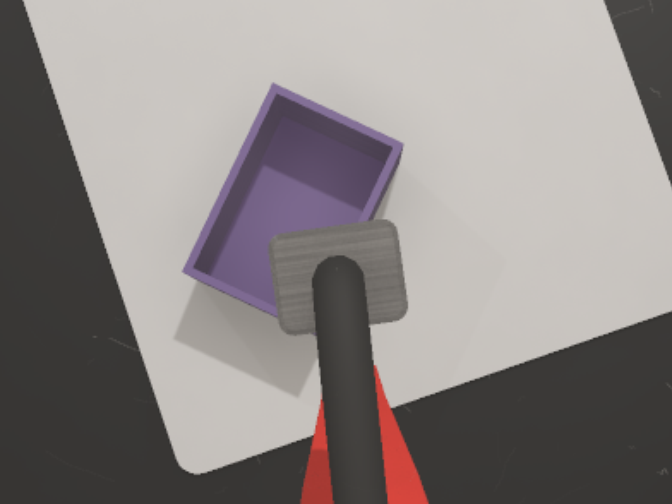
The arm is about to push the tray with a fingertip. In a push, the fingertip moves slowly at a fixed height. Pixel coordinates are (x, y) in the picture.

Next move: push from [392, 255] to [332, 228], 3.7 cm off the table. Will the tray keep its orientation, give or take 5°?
Yes.
